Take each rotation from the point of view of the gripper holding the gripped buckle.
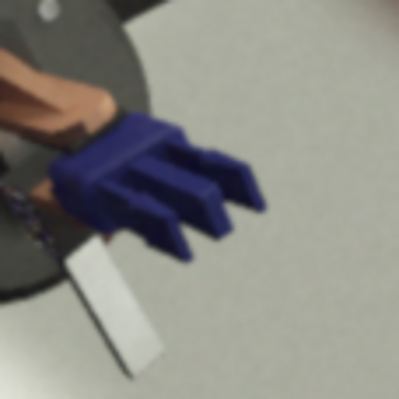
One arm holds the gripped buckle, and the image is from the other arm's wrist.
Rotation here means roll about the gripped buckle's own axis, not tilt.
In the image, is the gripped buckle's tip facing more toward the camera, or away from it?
toward
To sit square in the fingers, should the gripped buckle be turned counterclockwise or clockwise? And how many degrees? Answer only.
clockwise, 5°
